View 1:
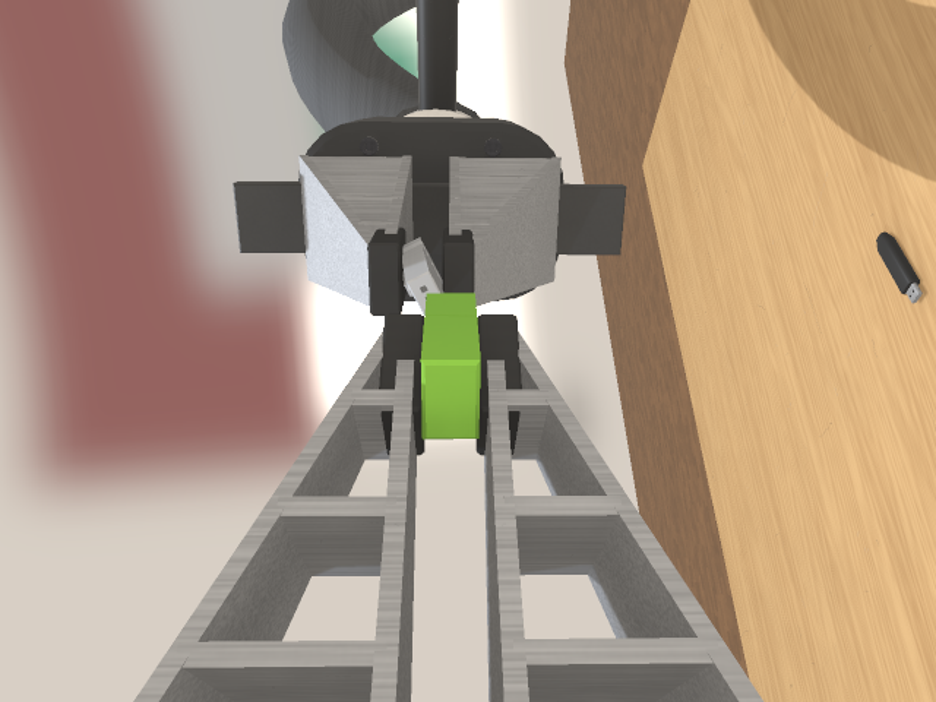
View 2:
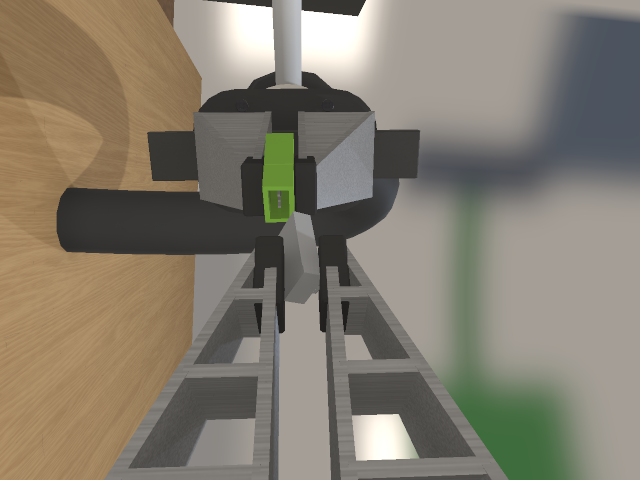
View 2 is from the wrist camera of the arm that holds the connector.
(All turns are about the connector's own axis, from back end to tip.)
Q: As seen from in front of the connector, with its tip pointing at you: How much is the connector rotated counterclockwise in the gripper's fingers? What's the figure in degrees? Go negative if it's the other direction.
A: 25.9

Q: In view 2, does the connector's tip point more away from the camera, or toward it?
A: Away

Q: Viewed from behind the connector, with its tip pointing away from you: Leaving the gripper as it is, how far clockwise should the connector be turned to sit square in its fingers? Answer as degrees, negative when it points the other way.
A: -25.9
